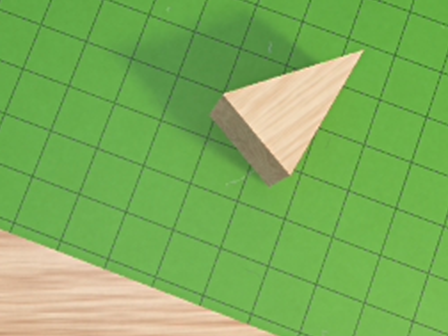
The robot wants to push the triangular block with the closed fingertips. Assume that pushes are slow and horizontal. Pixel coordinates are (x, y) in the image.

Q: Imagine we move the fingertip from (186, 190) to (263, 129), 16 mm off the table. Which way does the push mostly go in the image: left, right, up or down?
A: right

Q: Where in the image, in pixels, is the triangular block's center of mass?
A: (281, 116)

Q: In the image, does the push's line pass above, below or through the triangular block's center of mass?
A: Through it

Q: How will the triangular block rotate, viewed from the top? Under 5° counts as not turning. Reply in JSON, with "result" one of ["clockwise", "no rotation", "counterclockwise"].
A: {"result": "no rotation"}
